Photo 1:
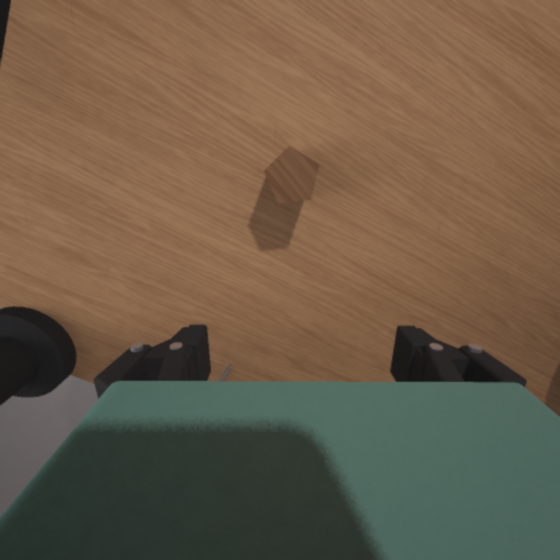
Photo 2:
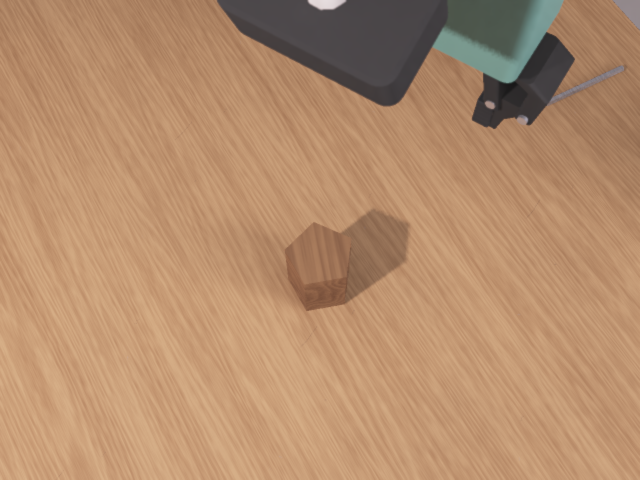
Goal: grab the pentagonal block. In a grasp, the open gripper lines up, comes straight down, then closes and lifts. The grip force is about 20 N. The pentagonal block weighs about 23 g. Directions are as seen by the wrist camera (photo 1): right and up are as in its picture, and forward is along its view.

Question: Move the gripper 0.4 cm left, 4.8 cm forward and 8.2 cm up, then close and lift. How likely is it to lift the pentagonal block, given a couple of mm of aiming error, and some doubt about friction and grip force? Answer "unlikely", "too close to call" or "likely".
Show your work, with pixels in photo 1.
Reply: Open fingertips: [222, 201] and [357, 202]
Their height above the table: 5.3 cm
Way in: clear.
Between the pads: nothing. They close 0.8 cm short of it.
Answer: unlikely

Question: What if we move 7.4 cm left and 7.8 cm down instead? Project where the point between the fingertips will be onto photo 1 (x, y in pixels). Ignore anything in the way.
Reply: [143, 515]

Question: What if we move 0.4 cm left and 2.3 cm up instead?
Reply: [291, 299]

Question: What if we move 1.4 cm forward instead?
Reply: [299, 342]

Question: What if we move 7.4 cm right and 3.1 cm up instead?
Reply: [458, 283]

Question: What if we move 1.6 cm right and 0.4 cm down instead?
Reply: [334, 358]

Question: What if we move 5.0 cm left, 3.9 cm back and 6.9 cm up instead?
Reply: [159, 167]

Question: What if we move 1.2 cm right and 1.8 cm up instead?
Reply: [327, 309]

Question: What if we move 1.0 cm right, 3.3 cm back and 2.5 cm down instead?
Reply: [335, 444]
